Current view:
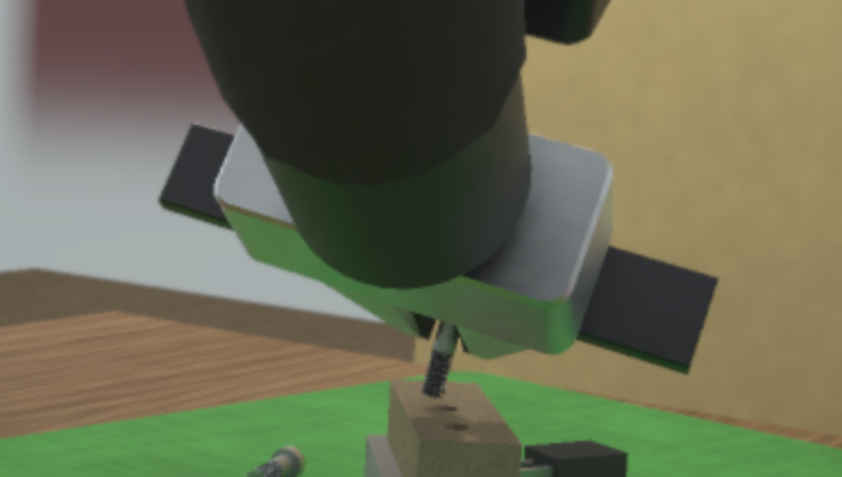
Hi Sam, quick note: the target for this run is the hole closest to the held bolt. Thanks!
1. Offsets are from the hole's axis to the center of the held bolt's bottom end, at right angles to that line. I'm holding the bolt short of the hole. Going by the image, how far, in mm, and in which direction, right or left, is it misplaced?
3 mm, left
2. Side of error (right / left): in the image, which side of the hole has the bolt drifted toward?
Left
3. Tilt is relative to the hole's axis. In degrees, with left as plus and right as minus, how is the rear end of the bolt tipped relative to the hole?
-12°
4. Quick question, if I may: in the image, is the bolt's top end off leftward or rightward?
It is off 12° rightward.
